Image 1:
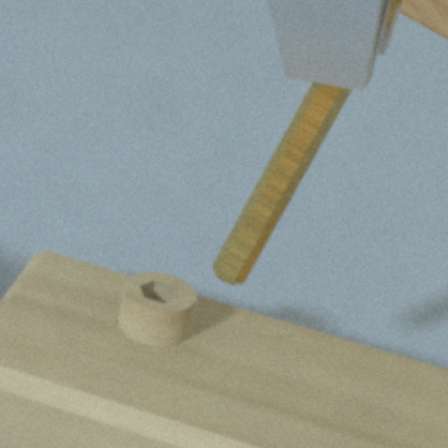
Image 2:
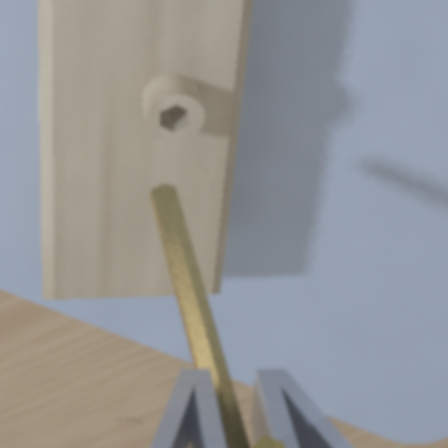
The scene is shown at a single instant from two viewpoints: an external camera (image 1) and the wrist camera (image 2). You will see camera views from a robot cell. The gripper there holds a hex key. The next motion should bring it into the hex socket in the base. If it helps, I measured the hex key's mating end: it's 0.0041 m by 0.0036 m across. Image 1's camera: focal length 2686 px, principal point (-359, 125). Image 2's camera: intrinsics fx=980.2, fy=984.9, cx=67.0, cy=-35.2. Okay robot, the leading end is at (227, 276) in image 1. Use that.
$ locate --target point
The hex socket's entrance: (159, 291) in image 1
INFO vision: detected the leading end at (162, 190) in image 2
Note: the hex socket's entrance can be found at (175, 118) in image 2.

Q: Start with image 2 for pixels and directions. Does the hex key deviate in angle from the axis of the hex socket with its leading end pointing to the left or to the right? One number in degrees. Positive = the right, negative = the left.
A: -4
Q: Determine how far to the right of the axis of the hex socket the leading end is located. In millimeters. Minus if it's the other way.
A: -3.8
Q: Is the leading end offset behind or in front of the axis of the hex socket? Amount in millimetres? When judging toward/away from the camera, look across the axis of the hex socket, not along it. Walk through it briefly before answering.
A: Image 2: leading end at (162, 190), hex socket at (175, 118)
Image 1: leading end at (227, 276), hex socket at (159, 291)
Let g be the gap along the axis, d the offset away from image 2's camera, and s the offset to the right in image 2
s ≈ -3.8 mm
In image 2 it looks 9.3 mm out along the axis: 0.63 g + 0.78 d + 0.02 s = 9.3
In image 1 it looks 3.1 mm out along the axis: 0.85 g + 0.53 s = 3.1
Solving: g = 6.0 mm, d = 7.2 mm
Answer: Behind, 7.2 mm
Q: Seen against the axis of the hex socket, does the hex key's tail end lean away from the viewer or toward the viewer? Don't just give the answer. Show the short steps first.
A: If it were straight, the hex key would be seen about 43° from end-on
It's seen about 59° from end-on
Its tail end leans 59 - 43 = 16° away from the viewer, so its leading end points toward the viewer
Answer: Away
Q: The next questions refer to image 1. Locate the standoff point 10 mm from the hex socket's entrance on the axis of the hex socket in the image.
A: (172, 219)
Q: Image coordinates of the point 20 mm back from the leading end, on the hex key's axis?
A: (305, 134)
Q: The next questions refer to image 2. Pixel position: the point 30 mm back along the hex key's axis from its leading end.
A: (221, 406)
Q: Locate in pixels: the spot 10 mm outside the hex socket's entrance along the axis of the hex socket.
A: (185, 165)
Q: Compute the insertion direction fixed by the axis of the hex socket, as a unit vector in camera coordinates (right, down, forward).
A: [-0.04, -0.49, 0.87]
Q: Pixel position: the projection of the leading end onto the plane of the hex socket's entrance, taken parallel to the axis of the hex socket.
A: (156, 161)
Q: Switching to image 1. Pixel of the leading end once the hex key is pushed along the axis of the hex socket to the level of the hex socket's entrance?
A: (218, 320)
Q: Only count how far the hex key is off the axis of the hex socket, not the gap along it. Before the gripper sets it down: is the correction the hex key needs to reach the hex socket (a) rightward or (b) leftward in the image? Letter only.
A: b
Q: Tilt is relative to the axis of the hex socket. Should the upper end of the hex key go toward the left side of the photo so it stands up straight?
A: Yes
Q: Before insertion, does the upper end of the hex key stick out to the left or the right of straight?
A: right
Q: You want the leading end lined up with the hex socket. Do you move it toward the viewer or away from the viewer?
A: Away
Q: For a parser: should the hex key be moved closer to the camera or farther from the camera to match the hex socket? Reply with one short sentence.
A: It should be moved farther from the camera.
